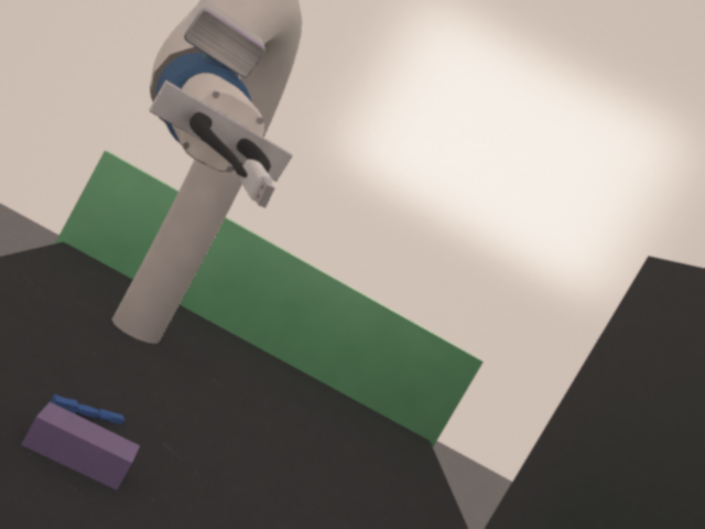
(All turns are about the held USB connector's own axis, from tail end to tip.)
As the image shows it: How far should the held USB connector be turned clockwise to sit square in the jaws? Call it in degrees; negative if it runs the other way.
7
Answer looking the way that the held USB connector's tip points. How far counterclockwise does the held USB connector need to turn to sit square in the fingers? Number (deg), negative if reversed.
7
